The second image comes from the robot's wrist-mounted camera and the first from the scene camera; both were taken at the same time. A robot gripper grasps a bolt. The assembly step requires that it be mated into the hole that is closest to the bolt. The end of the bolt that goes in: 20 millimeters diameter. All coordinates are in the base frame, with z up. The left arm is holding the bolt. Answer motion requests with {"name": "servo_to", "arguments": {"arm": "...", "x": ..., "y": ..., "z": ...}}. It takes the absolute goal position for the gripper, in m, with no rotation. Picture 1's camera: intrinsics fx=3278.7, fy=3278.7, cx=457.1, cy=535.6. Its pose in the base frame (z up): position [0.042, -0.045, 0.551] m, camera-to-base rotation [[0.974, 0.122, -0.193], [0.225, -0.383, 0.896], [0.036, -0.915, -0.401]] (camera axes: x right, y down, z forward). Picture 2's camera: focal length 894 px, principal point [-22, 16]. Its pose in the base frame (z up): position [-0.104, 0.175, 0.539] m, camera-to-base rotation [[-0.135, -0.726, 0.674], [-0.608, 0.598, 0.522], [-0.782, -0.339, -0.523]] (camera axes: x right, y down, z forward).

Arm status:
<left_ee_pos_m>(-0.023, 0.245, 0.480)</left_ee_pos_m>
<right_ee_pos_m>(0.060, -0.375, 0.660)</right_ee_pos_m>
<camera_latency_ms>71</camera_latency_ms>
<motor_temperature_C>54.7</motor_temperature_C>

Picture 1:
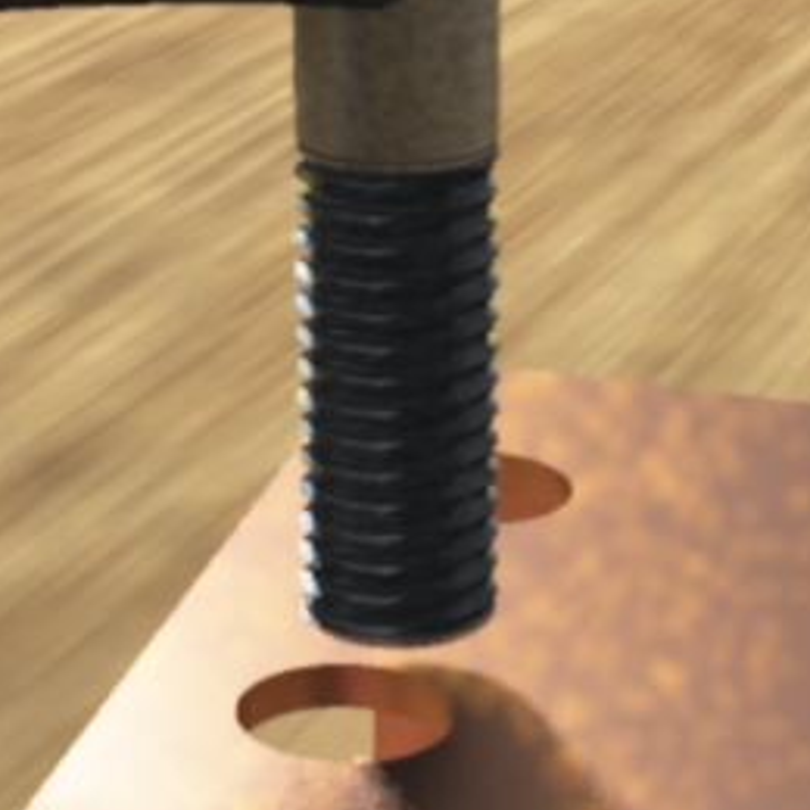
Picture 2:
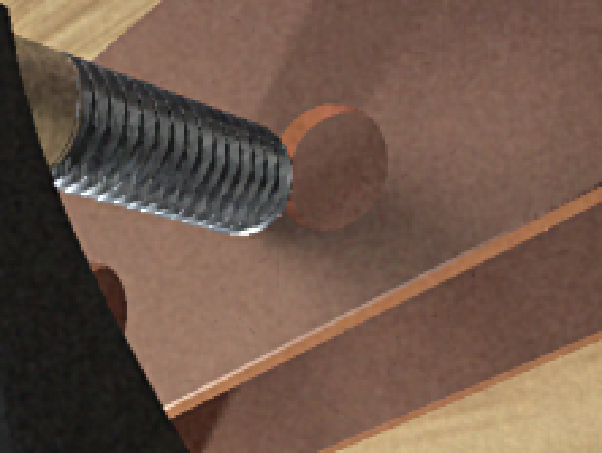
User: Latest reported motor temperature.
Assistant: 54.7 C
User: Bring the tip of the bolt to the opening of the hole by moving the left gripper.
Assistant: {"name": "servo_to", "arguments": {"arm": "left", "x": -0.025, "y": 0.233, "z": 0.474}}
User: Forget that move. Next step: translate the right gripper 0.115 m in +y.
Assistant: {"name": "servo_to", "arguments": {"arm": "right", "x": 0.060, "y": -0.260, "z": 0.660}}
